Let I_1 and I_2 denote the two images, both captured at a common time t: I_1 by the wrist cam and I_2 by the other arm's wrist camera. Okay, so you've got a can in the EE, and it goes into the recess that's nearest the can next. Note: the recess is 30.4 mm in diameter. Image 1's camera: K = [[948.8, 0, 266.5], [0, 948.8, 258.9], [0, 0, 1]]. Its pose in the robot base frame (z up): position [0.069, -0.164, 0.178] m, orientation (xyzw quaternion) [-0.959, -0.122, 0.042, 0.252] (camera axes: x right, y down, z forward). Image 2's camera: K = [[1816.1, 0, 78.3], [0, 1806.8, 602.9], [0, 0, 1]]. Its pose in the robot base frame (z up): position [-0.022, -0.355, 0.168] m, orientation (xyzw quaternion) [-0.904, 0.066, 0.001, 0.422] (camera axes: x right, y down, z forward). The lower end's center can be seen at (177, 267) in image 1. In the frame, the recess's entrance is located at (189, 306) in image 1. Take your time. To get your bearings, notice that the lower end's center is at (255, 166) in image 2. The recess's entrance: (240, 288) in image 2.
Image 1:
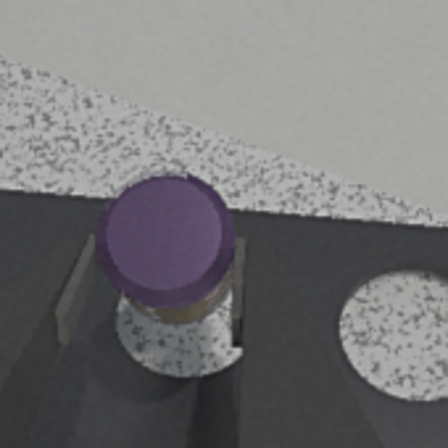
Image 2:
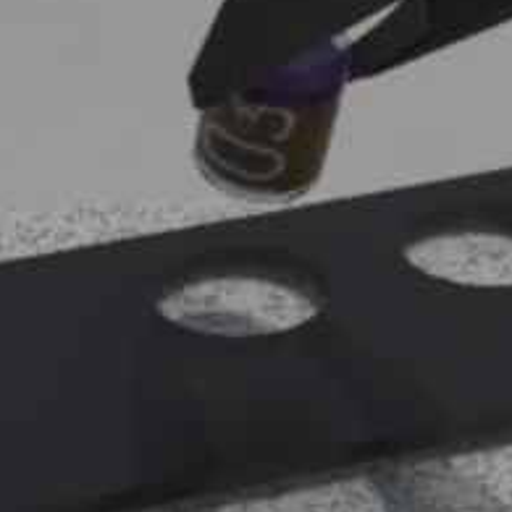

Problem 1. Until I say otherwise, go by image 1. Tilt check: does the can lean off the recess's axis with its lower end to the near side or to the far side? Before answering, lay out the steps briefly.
If it were straight, the can would be seen about 30° from end-on
It's seen about 12° from end-on
Its rear end leans 30 - 12 = 18° to the near side, so its lower end points to the far side
Answer: Far side
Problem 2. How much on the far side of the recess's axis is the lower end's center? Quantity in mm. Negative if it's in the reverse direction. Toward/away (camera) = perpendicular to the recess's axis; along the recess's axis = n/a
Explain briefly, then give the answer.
Image 1: lower end at (177, 267), recess at (189, 306)
Image 2: lower end at (255, 166), recess at (240, 288)
Let g be the gap along the axis, d the offset away from image 1's camera, and s the offset to the right in image 1
s ≈ -0.7 mm
In image 1 it looks 7.1 mm out along the axis: 0.46 g + 0.89 d = 7.1
In image 2 it looks 19.4 mm out along the axis: 0.86 g + 0.4 d + 0.31 s = 19.4
Solving: g = 25.1 mm, d = -5.0 mm
Answer: -5.0
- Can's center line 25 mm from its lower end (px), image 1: (164, 235)
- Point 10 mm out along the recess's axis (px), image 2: (240, 236)
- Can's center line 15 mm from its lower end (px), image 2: (272, 93)
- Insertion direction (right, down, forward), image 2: [0.06, 0.76, 0.64]
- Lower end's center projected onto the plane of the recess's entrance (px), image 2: (255, 301)
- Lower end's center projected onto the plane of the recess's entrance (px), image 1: (190, 329)
